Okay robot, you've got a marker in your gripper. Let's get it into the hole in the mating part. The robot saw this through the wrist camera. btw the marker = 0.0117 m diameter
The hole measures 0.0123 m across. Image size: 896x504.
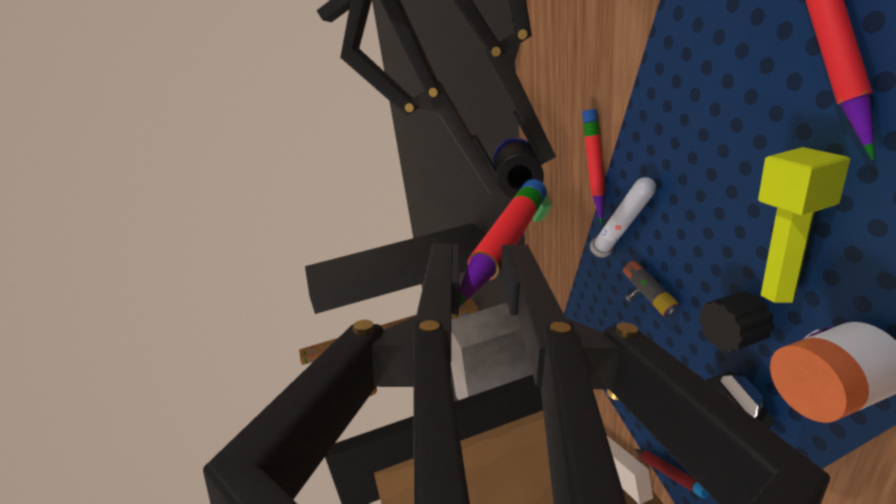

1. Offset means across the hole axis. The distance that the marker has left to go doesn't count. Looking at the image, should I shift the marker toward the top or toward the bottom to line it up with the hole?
Shift it toward the top of the image.
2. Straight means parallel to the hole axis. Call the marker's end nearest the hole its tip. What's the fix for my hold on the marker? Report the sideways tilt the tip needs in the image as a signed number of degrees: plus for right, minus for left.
-20°
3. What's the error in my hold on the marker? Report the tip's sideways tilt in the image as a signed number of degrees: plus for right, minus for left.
20°
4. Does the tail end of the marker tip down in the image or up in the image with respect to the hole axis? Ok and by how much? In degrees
Down, 10°
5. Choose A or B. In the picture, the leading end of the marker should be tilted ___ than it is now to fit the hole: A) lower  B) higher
A
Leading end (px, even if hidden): (534, 190)
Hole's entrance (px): (520, 177)
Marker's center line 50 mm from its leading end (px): (500, 240)
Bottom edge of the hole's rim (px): (519, 189)
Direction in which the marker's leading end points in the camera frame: [0.40, -0.48, 0.78]
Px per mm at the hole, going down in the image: 2.0
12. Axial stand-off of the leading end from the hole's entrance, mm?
Unclear when looking along the axis: roughly 7 to 32 mm. A look from the side would help.
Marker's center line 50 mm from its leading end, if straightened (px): (547, 223)
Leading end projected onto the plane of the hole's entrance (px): (532, 182)
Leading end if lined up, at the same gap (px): (522, 185)
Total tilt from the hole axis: 22°
